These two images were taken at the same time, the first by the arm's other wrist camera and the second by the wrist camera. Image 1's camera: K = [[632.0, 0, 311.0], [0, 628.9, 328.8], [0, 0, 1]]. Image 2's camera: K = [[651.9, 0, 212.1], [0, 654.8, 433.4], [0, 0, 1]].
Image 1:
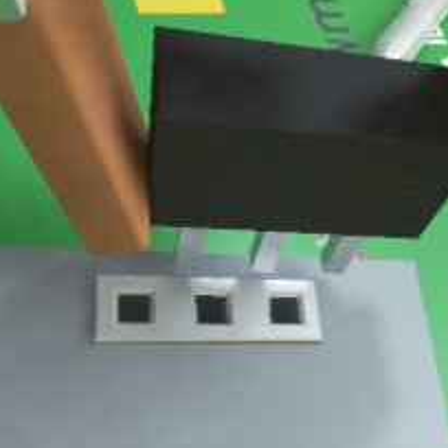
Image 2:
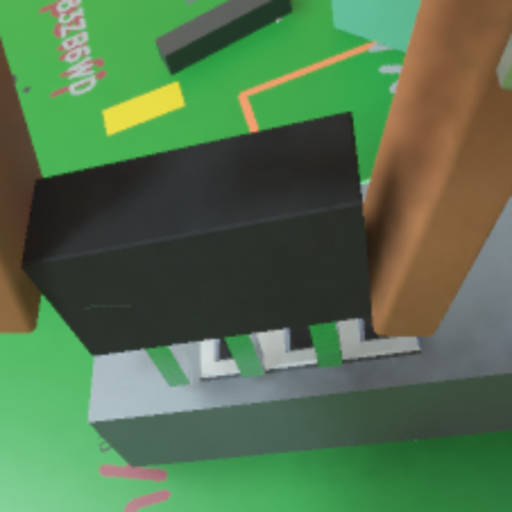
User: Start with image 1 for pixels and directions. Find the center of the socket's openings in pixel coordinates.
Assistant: [212, 307]

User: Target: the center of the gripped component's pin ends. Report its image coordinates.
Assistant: [261, 262]

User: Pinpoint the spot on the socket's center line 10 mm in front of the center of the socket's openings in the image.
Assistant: [220, 275]

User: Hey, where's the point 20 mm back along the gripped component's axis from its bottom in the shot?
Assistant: [289, 186]

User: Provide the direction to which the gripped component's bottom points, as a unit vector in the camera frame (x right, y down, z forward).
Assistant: [-0.26, 0.42, 0.87]

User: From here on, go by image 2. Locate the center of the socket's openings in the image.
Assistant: [303, 333]

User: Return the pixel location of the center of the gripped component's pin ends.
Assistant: [253, 366]

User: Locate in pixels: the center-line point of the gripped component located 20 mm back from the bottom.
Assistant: [222, 289]

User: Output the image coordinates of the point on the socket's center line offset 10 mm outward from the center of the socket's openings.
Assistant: [294, 296]

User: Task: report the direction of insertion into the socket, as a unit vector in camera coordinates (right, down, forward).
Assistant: [0.26, 0.42, 0.87]

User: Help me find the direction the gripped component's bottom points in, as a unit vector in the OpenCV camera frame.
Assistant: [0.26, 0.42, 0.87]

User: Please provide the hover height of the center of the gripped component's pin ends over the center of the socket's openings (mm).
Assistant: 3.0

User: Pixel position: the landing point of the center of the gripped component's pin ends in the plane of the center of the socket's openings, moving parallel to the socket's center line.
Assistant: [256, 375]

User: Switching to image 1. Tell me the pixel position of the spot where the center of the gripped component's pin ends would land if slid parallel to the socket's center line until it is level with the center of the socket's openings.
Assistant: [258, 271]

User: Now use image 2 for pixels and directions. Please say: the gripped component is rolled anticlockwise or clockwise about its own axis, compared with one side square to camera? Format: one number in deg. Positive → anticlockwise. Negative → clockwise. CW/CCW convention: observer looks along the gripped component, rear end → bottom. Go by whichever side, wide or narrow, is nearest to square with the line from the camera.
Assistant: -17.7

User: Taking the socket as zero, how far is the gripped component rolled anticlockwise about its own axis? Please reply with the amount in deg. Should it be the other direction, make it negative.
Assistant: 0.0

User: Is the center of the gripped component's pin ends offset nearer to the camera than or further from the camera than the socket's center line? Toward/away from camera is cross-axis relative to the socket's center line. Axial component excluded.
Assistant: nearer

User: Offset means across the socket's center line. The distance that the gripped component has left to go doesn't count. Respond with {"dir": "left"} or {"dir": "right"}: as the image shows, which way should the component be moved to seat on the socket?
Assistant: {"dir": "right"}

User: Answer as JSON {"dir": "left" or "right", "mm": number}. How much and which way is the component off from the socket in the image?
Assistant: {"dir": "left", "mm": 9.3}

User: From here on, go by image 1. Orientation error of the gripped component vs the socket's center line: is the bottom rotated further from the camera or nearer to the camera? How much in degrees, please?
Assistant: 0.0 deg

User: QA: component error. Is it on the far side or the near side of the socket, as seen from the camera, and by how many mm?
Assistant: Far side, 9.2 mm

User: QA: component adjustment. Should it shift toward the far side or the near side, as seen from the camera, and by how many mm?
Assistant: Near side, 9.2 mm
